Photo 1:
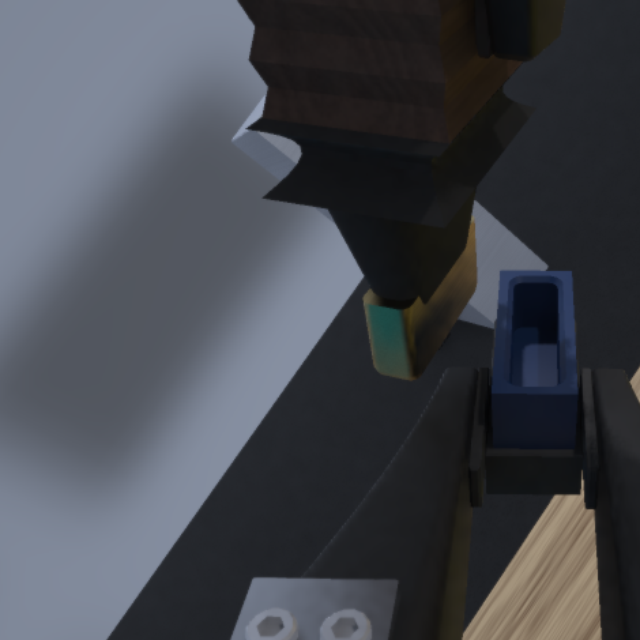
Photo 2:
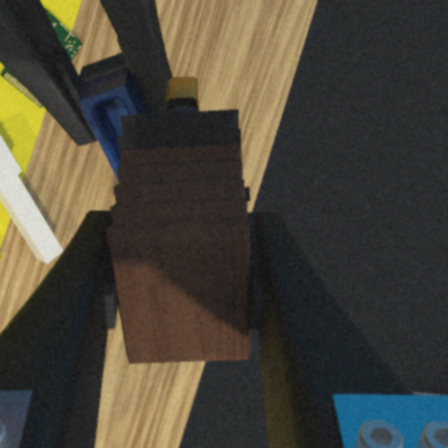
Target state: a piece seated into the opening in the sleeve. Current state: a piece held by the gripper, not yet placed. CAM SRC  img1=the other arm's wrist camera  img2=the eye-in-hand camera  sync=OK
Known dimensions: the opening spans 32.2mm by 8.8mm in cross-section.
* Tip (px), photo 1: (429, 327)
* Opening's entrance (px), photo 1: (535, 326)
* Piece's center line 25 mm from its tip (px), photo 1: (417, 203)
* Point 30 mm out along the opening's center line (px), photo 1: (537, 175)
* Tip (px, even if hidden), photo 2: (186, 125)
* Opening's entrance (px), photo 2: (127, 148)
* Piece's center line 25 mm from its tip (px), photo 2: (185, 169)
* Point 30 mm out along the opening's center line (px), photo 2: (118, 203)
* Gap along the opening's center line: 0.8 mm
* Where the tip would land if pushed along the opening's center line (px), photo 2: (186, 124)
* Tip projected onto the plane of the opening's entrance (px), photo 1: (429, 330)
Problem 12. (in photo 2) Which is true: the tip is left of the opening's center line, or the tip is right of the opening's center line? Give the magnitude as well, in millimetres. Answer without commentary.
Right, 16.8 mm
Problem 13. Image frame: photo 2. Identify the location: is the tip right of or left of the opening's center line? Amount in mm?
Right, 16.8 mm
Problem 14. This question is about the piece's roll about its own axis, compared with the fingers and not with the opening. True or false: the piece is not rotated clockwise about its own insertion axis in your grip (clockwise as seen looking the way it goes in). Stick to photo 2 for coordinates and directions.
True
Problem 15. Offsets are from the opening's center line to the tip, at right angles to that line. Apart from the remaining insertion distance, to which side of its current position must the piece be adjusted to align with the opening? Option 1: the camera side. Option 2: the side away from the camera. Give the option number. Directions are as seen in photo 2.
2
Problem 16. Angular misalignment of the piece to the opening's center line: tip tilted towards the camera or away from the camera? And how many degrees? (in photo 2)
0°
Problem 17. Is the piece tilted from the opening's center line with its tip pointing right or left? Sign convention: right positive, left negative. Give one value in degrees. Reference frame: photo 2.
0
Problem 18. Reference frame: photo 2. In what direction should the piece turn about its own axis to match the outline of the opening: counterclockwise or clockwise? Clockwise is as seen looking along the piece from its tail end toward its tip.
Counterclockwise
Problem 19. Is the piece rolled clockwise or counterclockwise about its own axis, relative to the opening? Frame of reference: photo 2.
Clockwise
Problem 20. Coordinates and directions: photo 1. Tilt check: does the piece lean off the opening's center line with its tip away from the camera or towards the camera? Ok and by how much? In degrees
0°
